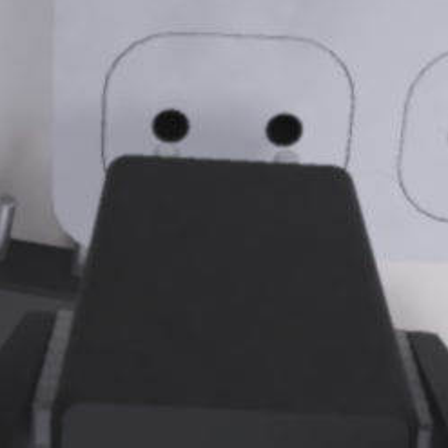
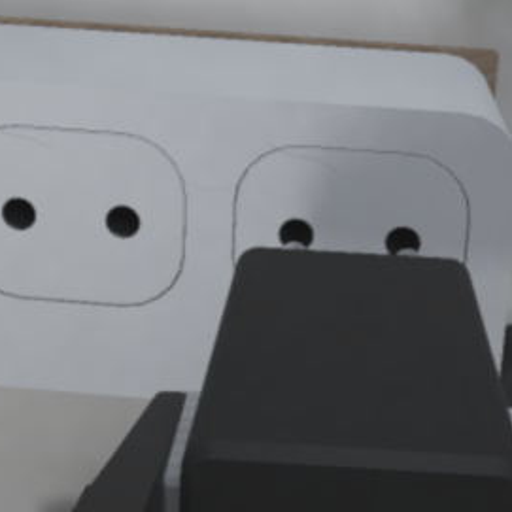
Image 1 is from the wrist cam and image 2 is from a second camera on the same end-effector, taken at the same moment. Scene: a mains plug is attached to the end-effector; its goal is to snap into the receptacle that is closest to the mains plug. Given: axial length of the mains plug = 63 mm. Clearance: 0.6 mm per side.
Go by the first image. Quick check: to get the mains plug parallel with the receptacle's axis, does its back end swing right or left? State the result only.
right
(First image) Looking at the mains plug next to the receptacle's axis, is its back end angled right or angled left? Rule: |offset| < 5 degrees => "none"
none
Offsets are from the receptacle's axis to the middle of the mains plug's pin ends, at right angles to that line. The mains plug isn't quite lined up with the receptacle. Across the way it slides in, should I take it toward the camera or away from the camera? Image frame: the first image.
toward
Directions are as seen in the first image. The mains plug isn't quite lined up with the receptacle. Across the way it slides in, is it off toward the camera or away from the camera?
away
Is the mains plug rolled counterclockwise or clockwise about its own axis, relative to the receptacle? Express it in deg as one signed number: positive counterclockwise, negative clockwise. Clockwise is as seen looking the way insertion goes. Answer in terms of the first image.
0
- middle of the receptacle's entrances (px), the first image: [227, 128]
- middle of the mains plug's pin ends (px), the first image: [226, 157]
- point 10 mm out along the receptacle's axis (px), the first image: [230, 156]
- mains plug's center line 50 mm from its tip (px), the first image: [230, 378]
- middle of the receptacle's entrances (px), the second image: [349, 239]
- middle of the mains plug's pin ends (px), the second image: [350, 256]
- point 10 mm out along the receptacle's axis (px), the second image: [346, 264]
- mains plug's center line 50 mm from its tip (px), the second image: [351, 448]
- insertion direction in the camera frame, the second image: [0.05, -0.22, 0.97]
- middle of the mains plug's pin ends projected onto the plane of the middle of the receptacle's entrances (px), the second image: [352, 235]
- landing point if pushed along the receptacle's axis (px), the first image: [224, 132]
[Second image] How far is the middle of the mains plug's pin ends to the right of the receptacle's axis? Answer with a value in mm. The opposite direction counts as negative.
1
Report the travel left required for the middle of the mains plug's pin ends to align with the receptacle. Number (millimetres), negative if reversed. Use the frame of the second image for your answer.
1
